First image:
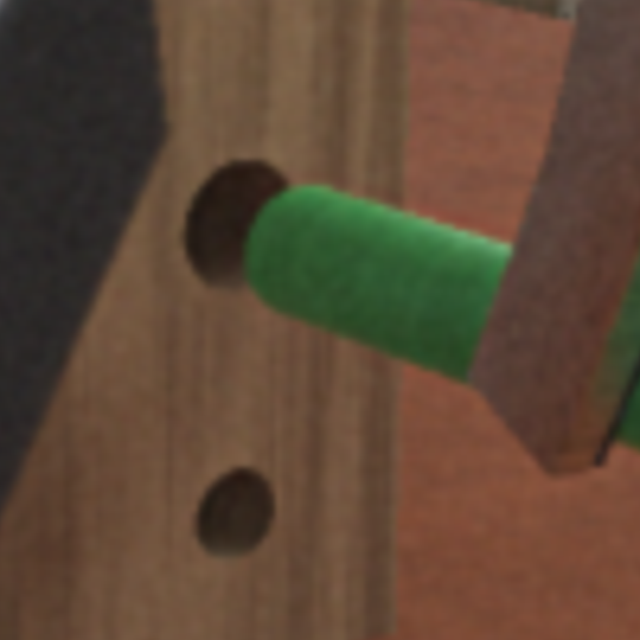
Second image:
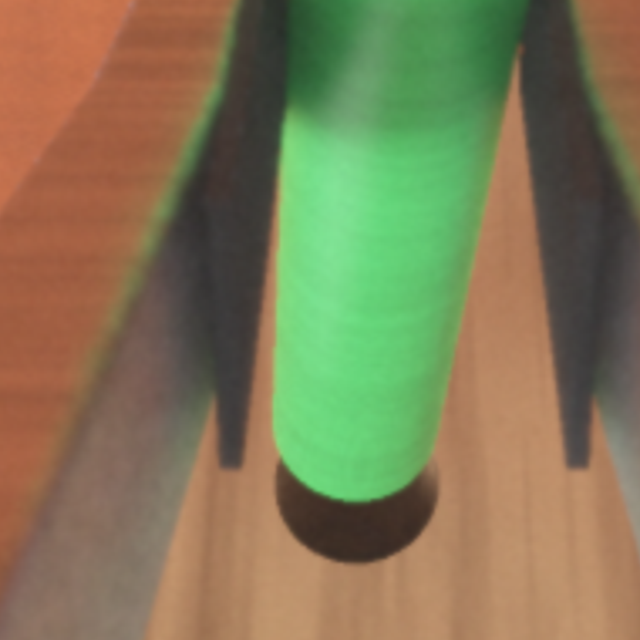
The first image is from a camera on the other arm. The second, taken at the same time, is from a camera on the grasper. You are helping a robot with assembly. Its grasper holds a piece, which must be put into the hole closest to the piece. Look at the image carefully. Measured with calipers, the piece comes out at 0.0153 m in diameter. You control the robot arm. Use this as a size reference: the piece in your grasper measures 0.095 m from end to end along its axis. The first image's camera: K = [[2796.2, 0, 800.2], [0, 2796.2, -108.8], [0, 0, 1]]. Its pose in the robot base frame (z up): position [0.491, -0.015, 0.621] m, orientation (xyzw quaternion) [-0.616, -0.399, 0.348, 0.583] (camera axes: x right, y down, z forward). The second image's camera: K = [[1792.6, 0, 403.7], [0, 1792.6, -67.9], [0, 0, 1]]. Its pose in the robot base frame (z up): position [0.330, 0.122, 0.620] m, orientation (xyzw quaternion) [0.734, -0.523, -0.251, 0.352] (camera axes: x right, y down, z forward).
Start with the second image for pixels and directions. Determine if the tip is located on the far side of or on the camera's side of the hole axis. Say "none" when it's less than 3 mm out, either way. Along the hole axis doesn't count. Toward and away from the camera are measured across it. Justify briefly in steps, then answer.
The second image: tip at (354, 427), hole at (357, 481)
The first image: tip at (295, 248), hole at (241, 225)
Let g be the gap along the axis, d the offset away from the second image's camera, and s the offset to the right in the second image
s ≈ 0.1 mm
In the second image it looks 4.8 mm out along the axis: 0.37 g + 0.93 d = 4.8
In the first image it looks 6.7 mm out along the axis: 0.58 g + 0.33 d - 0.74 s = 6.7
Solving: g = 11.3 mm, d = 0.7 mm
Final answer: none

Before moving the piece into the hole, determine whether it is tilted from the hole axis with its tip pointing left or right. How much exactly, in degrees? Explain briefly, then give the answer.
Tip at (354, 427)
50 mm back along its center line: (390, 137)
If it were straight, that would be at (339, 138)
The difference has a component of 50.4 px right
At about 14.07 px/mm, that's 50.4 / 14.07 = 3.6 mm
Its back end leans asin(3.6 / 50) = 4° that way, so its tip points left
Final answer: 4° left
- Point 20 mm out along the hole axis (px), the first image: (341, 254)
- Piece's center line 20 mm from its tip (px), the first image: (389, 281)
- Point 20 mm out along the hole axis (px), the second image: (352, 394)
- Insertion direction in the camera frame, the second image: [0.00, 0.63, 0.78]
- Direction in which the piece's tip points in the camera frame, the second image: [-0.07, 0.63, 0.78]
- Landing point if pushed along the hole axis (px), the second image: (357, 473)
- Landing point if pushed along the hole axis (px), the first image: (241, 232)

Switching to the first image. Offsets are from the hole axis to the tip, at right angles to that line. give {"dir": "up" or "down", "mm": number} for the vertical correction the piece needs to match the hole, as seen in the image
{"dir": "up", "mm": 0.8}

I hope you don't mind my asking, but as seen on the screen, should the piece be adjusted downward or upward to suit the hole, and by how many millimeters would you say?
Upward, 0.8 mm
